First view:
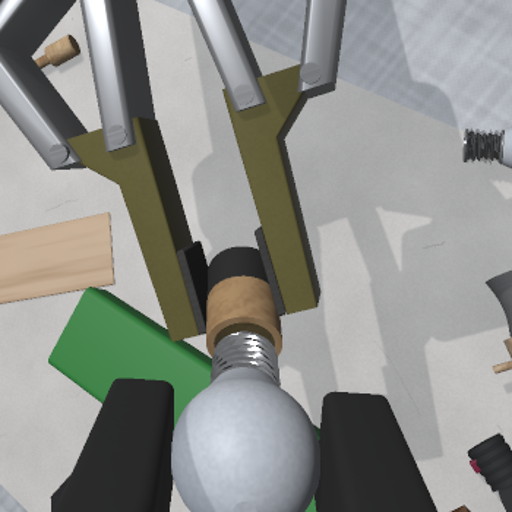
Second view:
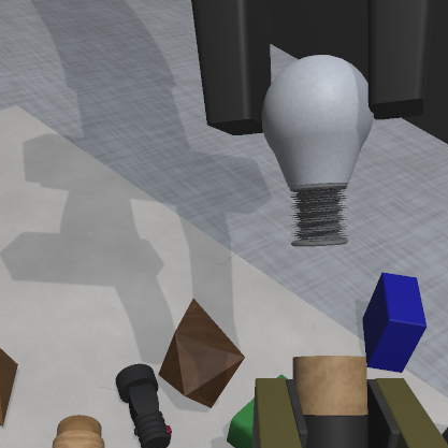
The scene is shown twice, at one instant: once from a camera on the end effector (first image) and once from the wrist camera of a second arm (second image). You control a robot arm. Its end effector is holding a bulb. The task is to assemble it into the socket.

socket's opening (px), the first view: x=244, y=344
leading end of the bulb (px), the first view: x=244, y=358
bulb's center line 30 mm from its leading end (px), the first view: x=245, y=477
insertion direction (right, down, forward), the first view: [0.06, -0.55, 0.83]
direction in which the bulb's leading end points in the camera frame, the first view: [0.09, -0.30, 0.95]
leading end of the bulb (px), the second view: x=319, y=244
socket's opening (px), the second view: x=329, y=357
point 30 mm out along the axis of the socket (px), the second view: x=326, y=232
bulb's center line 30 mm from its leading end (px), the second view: x=316, y=91
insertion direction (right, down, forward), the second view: [-0.01, 0.99, -0.11]
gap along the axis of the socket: 22.2 mm
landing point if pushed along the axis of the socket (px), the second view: x=321, y=352
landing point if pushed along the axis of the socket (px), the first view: x=241, y=275
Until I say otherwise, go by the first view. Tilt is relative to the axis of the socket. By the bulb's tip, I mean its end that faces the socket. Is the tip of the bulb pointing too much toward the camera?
No
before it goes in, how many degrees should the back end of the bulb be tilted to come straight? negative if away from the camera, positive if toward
-16°
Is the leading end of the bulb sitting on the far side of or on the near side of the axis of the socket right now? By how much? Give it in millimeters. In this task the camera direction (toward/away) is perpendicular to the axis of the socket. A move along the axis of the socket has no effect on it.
near side, 20.2 mm
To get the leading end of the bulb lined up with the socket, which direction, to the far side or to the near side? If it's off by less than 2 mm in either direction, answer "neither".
far side
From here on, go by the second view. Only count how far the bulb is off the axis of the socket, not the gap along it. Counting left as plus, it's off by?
1.6 mm
